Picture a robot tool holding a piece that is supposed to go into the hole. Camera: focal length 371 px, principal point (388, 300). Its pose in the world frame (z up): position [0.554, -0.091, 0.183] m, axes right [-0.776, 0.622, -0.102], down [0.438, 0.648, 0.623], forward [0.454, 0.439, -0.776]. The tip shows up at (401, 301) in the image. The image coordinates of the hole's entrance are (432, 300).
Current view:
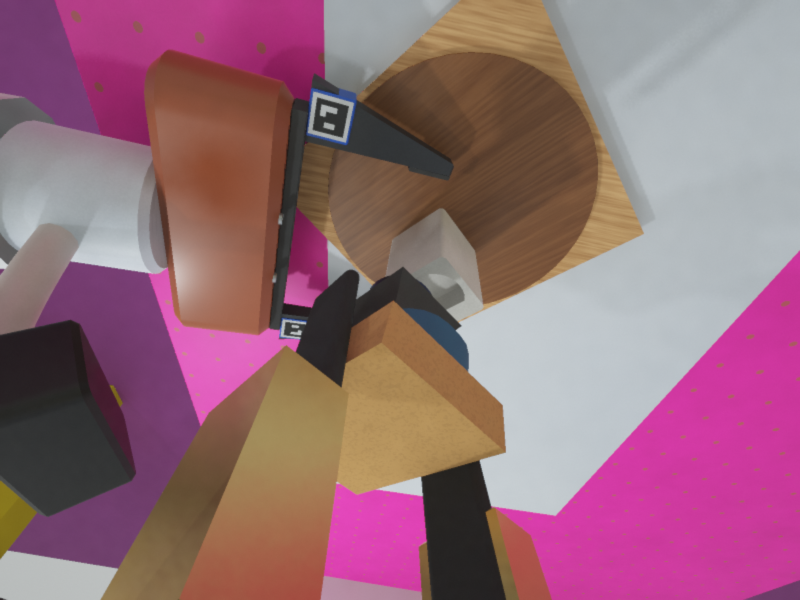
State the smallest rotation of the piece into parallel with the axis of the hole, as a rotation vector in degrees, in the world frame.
[-3, -3, 0]

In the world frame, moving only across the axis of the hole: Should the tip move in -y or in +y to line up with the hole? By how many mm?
+y, 14.6 mm

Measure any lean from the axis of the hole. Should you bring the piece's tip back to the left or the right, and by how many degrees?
The left, 5°

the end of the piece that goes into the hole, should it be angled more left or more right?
left

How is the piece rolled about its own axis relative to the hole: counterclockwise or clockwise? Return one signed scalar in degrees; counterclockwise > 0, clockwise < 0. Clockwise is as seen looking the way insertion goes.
5

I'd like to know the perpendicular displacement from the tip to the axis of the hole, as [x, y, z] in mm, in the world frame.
[-5.4, 14.6, 0.0]

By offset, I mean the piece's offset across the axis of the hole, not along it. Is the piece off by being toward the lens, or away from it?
Toward the lens, 8.0 mm.

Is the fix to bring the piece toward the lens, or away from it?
Away from the lens, 8.0 mm.

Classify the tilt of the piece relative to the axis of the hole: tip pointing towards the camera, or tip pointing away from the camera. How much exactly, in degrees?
Away, 1 degree

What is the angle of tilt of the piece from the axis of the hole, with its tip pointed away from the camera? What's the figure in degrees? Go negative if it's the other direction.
1

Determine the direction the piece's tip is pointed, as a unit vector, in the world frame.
[-0.06, 0.06, -1.00]
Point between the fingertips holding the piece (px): (388, 335)
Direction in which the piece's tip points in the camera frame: [0.18, -0.61, 0.77]
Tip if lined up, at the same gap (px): (432, 318)
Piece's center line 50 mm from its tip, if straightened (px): (388, 405)
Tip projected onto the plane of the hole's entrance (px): (403, 283)
